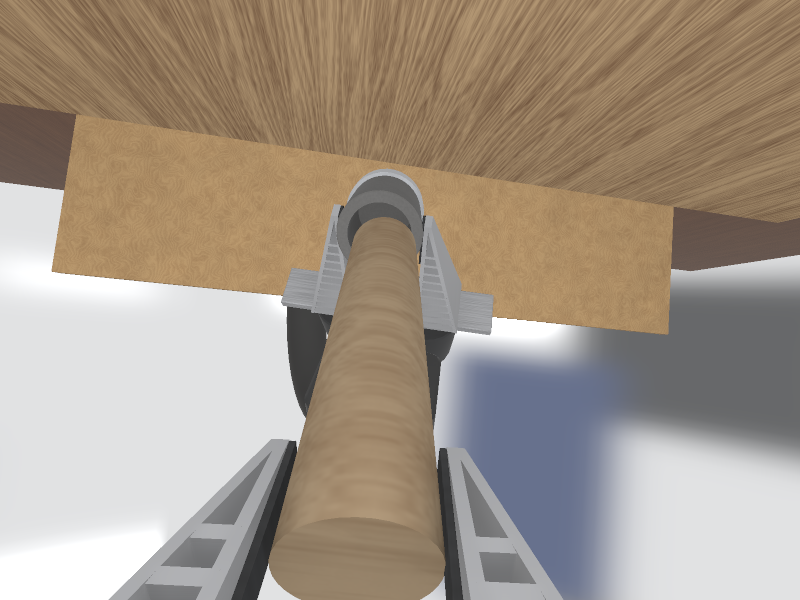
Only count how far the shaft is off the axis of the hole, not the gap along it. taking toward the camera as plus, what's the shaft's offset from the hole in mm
-2 mm

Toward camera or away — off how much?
2 mm away from the camera.

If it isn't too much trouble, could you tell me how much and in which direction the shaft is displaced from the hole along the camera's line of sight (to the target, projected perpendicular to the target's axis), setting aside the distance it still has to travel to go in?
2 mm away from the camera

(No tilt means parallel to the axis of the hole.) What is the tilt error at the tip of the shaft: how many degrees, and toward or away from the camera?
5° toward the camera

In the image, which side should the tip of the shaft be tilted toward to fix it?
Right

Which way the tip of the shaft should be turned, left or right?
It should be turned to the right.

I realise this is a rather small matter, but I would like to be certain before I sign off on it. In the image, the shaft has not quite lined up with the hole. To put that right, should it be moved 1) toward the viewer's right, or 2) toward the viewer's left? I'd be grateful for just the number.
2

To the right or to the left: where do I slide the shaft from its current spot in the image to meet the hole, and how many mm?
To the left, 3 mm
